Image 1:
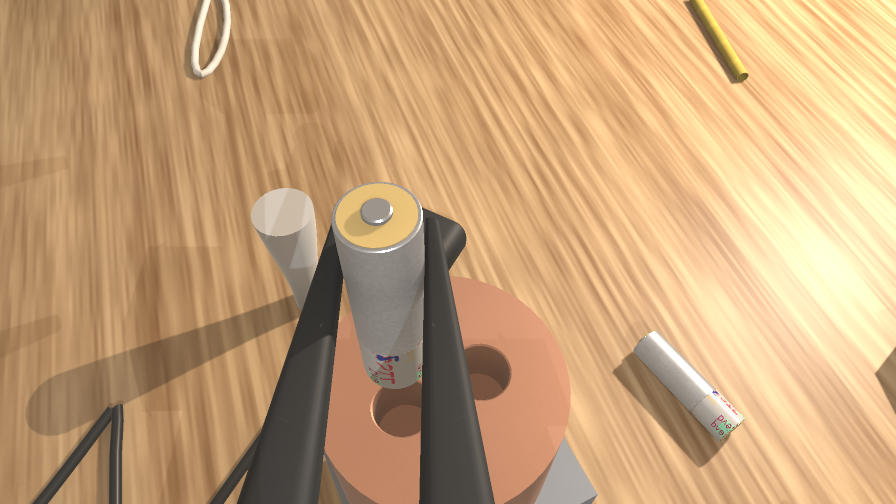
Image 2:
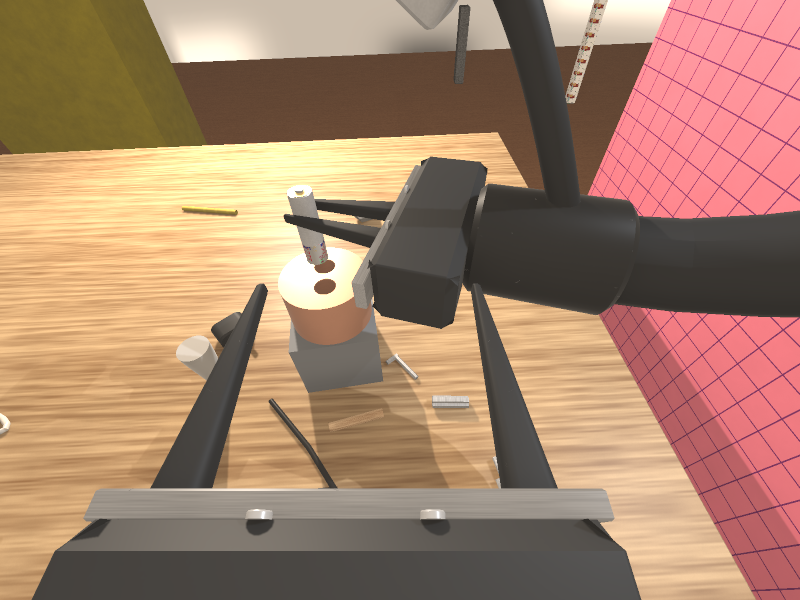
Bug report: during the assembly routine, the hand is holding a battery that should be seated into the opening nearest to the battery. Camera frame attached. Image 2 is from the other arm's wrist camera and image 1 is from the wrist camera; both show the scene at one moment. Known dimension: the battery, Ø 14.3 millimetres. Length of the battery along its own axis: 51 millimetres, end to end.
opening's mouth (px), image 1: (402, 406)
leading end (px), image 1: (396, 359)
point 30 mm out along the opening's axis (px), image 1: (395, 352)
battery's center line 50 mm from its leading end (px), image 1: (376, 214)
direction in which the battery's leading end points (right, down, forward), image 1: [0.00, 0.59, 0.81]
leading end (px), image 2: (317, 258)
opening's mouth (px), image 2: (325, 286)
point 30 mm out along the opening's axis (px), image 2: (316, 255)
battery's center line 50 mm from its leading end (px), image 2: (299, 191)
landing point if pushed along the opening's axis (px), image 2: (325, 286)
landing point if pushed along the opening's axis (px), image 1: (403, 407)
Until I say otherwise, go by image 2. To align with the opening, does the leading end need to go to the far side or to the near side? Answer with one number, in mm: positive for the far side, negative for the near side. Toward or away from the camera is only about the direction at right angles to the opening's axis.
0
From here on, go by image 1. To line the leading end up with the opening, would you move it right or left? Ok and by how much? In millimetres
0 mm
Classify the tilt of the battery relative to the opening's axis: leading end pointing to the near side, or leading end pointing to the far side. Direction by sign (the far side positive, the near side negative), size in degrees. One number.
0
